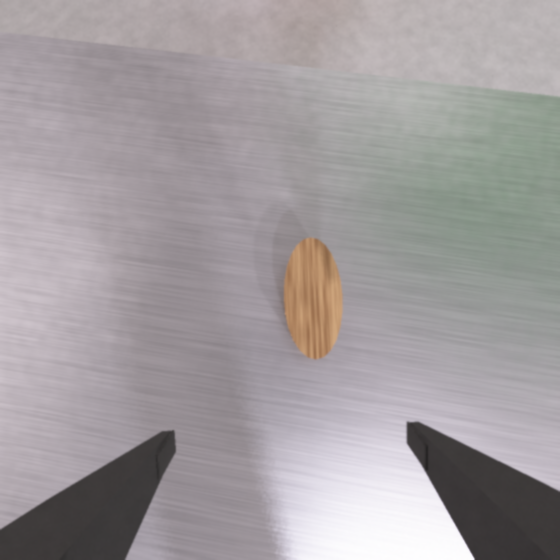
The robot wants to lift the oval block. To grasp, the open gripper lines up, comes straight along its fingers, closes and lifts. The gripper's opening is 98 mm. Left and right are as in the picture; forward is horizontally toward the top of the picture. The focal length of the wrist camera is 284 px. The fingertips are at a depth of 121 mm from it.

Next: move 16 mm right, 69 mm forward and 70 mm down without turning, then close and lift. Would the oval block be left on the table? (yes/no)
no
